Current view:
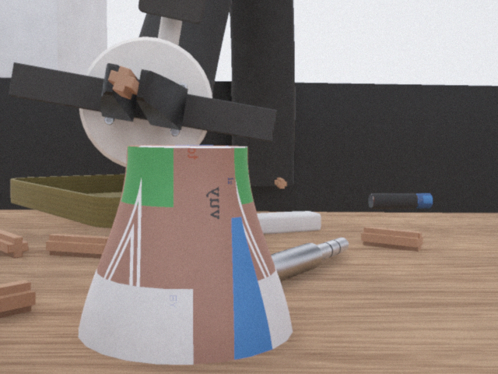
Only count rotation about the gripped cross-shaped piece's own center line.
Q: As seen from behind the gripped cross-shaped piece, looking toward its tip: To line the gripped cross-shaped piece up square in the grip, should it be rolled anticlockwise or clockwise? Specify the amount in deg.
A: 9 degrees clockwise
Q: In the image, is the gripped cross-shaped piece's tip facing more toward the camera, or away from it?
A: toward
